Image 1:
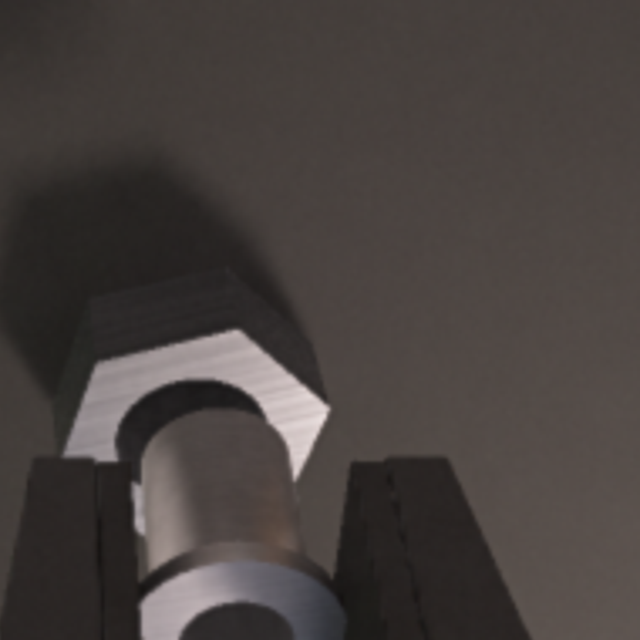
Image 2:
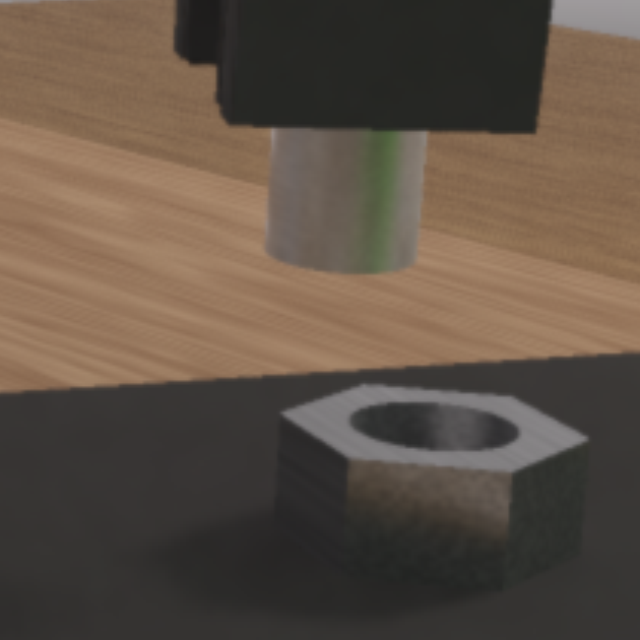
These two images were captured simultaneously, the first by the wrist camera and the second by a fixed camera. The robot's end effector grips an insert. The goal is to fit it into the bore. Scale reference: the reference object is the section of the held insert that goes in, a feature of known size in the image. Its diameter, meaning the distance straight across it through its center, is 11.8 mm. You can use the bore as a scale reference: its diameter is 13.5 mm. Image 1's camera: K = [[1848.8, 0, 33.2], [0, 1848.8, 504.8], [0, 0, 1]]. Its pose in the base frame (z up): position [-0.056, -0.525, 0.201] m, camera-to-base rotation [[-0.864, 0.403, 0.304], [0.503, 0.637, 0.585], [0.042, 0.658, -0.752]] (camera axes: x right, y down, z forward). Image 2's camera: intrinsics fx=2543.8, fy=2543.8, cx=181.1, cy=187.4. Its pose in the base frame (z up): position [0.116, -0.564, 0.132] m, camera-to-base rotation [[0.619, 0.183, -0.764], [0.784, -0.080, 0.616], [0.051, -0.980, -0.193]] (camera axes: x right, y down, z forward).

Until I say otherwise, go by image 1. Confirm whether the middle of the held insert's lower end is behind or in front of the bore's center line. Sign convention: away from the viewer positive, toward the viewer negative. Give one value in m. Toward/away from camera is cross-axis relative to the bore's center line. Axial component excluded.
-0.0083
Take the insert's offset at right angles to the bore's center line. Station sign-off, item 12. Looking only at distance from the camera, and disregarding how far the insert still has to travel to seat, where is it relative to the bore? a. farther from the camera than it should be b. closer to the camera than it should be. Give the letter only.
b
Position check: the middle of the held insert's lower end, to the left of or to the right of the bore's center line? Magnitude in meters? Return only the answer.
Right, 0.0015 m
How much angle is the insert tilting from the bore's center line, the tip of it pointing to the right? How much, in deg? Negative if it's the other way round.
2
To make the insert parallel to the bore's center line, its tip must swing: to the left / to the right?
Left
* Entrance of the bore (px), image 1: [192, 440]
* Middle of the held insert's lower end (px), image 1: [215, 467]
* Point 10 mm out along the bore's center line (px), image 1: [205, 516]
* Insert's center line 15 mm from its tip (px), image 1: [231, 600]
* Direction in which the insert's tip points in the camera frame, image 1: [0.00, -0.66, 0.75]
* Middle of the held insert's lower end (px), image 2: [340, 253]
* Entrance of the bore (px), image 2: [434, 425]
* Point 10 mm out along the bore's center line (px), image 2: [443, 302]
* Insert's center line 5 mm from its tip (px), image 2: [344, 190]
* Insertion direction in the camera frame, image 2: [-0.05, 0.98, 0.19]
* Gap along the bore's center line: 0.0137 m
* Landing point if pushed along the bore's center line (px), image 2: [329, 425]
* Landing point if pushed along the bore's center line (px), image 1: [196, 362]
